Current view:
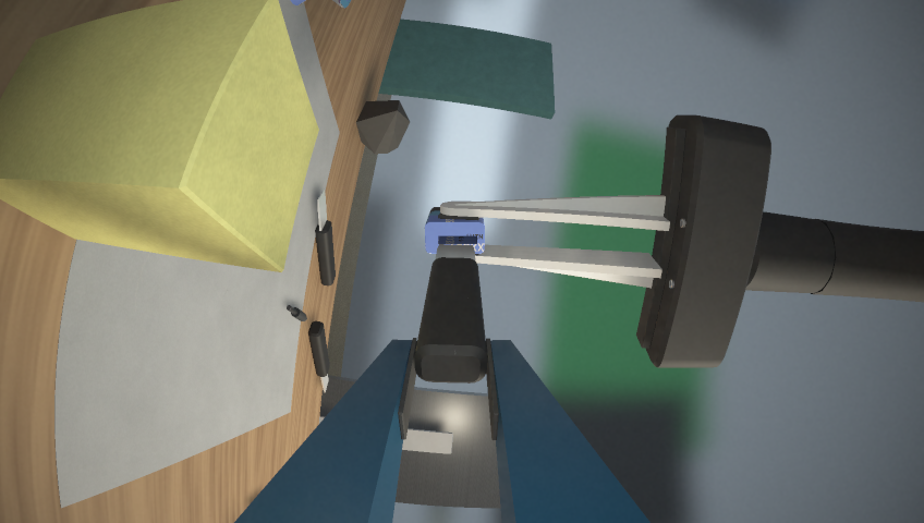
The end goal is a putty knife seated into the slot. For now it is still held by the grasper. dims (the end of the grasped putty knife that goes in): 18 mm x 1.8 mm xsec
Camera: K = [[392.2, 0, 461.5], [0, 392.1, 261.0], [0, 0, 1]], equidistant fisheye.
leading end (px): [456, 245]
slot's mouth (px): [457, 239]
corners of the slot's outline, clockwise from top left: [438, 235], [477, 235], [477, 243], [438, 243]
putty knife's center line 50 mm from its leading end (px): [454, 287]
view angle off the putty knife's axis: 19°
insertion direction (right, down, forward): [0.01, -0.36, 0.93]
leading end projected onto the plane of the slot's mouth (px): [456, 238]

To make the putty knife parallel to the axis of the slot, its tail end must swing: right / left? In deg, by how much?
0°
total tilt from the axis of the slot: 0°
